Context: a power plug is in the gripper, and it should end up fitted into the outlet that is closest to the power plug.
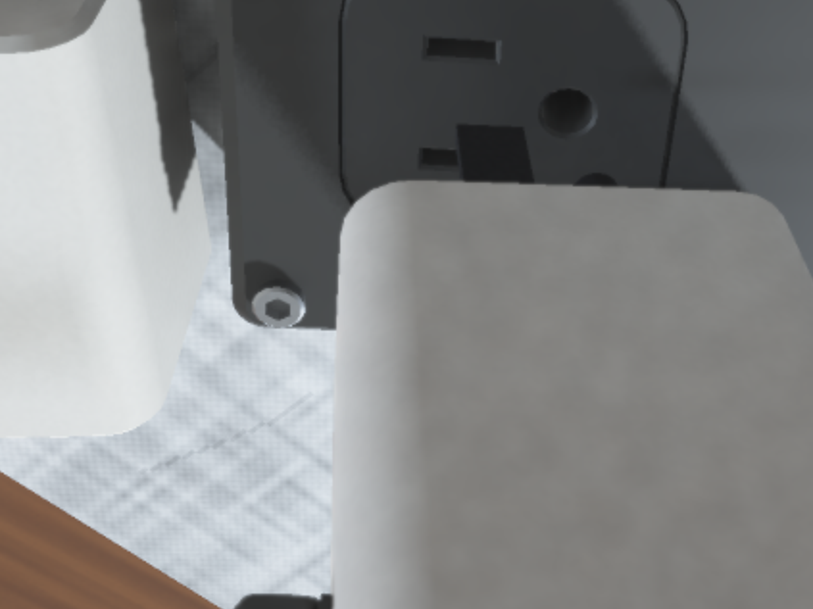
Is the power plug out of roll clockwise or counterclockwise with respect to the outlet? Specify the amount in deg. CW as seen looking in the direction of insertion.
Clockwise, 2.1°
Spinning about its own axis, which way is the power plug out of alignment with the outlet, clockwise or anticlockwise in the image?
It's out clockwise.
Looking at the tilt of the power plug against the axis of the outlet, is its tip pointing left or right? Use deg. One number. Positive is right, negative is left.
-5.2
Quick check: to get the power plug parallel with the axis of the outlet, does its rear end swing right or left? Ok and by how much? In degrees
Left, 5.2°
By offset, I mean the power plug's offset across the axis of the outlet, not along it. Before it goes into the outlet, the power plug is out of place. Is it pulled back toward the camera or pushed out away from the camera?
Pushed out
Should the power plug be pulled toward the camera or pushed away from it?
pulled
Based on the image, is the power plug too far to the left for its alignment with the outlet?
No
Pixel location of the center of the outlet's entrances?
x=509, y=109
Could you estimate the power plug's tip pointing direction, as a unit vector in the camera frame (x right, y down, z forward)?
[-0.16, -0.55, 0.82]
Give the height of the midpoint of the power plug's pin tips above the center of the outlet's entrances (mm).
8.2 mm
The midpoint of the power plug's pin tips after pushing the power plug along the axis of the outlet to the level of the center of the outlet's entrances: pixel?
x=533, y=144
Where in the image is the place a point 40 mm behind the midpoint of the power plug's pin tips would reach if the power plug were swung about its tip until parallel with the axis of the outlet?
x=546, y=491
